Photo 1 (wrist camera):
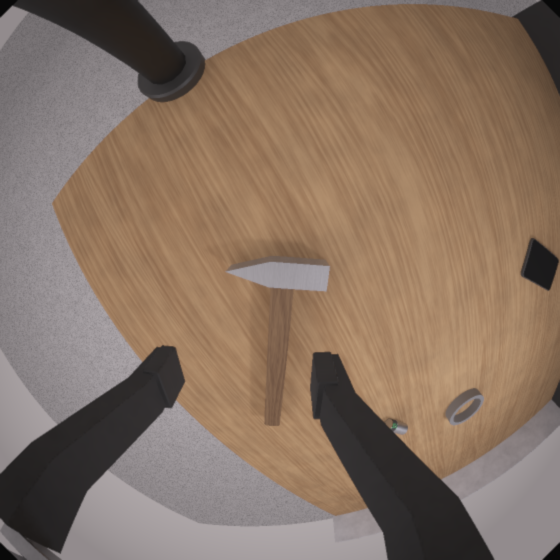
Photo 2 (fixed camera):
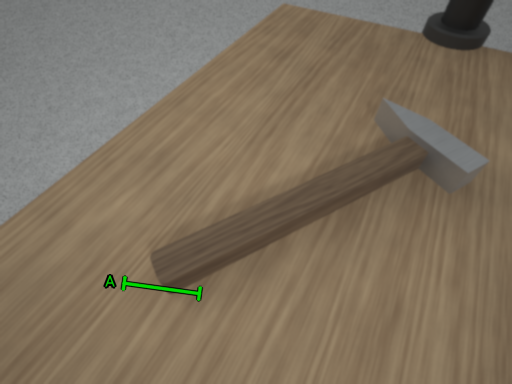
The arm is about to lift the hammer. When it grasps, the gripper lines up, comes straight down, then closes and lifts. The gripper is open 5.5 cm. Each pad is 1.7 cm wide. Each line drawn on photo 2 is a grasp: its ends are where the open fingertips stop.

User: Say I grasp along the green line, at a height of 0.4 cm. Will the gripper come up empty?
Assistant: Yes

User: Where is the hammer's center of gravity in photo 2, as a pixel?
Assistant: (414, 153)
